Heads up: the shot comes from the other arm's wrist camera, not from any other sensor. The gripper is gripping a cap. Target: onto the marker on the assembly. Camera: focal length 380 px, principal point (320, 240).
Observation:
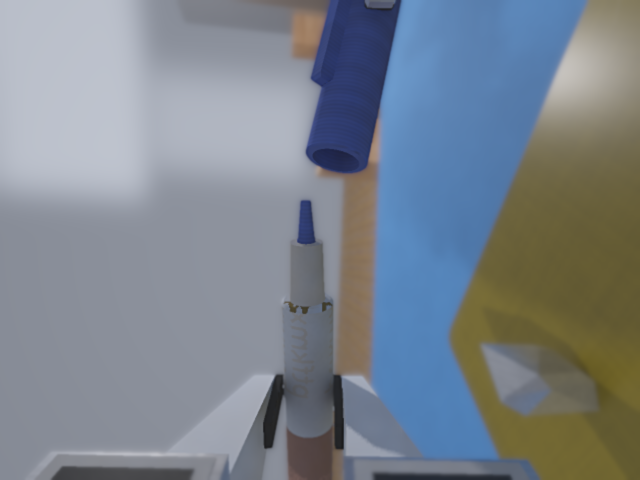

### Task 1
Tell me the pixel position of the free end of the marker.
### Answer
(305, 200)
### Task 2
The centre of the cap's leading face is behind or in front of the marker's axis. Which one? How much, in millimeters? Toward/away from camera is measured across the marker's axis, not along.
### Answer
behind, 1 mm
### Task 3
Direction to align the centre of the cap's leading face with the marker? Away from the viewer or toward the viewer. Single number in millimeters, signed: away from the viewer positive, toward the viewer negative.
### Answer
-1
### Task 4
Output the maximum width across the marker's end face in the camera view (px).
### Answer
12 px
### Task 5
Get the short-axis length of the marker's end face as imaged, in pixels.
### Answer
2 px
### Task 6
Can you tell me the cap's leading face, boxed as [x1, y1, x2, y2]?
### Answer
[304, 144, 367, 174]
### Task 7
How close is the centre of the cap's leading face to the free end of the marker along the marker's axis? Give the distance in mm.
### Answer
6 mm
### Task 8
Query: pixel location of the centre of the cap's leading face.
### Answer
(335, 160)
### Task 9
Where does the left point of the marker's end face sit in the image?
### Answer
(299, 200)
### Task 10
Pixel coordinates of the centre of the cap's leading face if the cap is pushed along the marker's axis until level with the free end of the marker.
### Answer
(335, 199)
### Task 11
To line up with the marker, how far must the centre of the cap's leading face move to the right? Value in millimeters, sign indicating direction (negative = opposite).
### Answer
-5
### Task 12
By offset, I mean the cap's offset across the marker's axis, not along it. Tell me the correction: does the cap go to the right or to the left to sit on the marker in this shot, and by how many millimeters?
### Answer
To the left, 5 millimeters
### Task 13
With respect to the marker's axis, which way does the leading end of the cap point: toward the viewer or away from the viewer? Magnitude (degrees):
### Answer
toward, 29°
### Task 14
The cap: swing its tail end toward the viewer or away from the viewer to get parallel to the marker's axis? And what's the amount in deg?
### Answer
toward, 29°
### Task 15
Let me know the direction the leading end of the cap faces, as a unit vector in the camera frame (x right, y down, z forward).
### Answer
[-0.22, 0.95, -0.22]
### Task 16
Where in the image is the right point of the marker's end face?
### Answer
(311, 200)
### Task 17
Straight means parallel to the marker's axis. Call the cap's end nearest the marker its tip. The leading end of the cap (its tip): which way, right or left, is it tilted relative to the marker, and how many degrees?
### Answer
Left, 13°
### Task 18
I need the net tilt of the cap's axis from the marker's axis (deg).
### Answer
32°
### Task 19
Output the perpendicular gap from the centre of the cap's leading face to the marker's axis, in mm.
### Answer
5 mm
